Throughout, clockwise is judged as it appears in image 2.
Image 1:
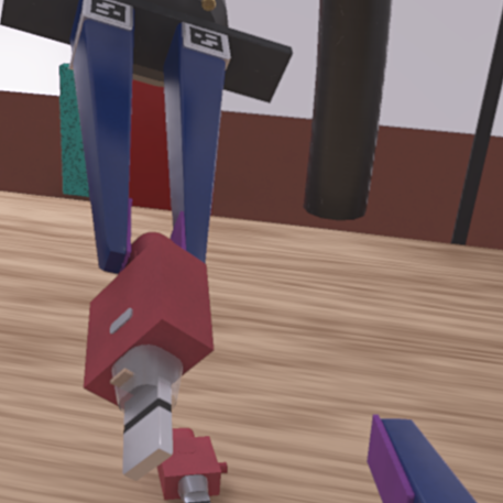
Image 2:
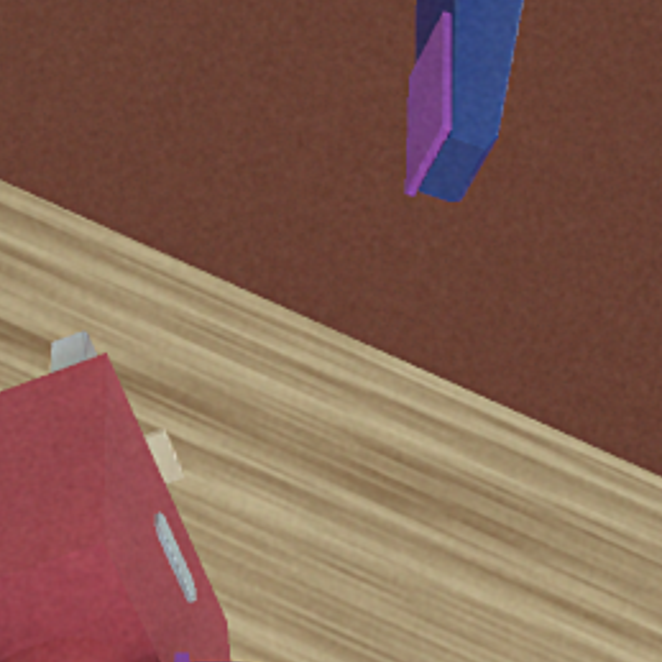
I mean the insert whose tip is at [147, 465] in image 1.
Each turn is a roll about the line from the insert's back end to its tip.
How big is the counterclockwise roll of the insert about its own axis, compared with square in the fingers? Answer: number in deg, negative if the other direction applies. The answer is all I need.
+23
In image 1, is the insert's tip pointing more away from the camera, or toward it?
Toward
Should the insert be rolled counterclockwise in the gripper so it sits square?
No
